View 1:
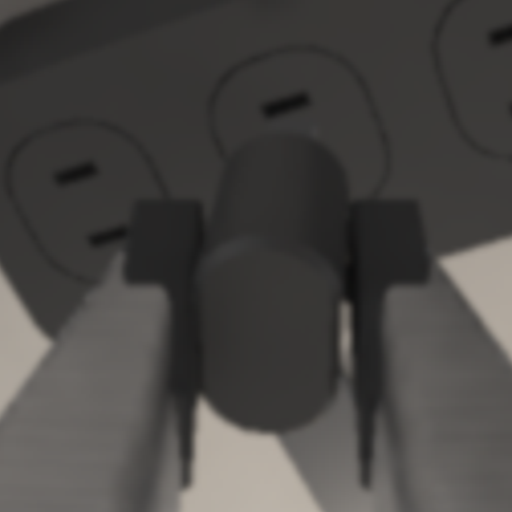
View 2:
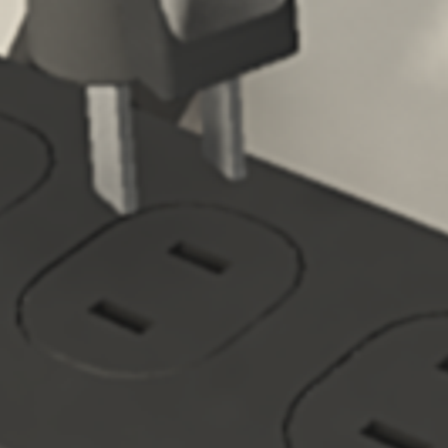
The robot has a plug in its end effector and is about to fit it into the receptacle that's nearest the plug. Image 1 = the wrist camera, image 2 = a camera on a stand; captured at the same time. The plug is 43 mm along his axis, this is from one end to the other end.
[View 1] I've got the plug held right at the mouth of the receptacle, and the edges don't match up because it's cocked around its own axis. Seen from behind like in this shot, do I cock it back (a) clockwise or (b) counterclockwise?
b
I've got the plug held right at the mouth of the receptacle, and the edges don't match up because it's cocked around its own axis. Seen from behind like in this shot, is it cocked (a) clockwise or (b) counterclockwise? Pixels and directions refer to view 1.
a
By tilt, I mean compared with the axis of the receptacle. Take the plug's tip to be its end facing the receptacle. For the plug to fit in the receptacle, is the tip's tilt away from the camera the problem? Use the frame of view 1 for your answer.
Yes
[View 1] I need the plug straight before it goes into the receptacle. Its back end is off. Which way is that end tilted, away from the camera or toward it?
Toward the camera.
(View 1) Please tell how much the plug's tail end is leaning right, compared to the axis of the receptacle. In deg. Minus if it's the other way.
-4
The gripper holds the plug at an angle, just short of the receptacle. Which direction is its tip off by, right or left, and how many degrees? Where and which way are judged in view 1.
Right, 4 degrees
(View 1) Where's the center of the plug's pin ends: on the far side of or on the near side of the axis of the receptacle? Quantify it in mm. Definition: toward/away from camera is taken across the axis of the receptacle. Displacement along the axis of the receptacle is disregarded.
2.6 mm to the near side
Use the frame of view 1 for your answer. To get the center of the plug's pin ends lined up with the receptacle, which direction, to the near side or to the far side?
far side
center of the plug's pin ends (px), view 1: (294, 163)
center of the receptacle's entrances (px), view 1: (300, 139)
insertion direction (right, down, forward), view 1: [0.02, -0.51, 0.86]
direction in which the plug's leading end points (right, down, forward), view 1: [0.08, -0.46, 0.89]
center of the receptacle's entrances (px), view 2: (161, 286)
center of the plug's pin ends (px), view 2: (170, 186)
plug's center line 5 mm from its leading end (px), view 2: (168, 144)
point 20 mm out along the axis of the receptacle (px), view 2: (146, 128)
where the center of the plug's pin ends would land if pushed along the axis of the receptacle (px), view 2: (178, 274)
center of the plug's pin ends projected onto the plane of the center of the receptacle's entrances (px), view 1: (294, 125)
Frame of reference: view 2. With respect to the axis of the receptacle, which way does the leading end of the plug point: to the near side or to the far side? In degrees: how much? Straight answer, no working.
5 degrees to the near side
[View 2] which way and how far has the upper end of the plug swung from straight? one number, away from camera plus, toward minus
+5°
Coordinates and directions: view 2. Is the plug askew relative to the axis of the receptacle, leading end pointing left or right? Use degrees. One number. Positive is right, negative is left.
-1
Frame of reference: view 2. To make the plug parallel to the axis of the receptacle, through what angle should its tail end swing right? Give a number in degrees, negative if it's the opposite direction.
-1
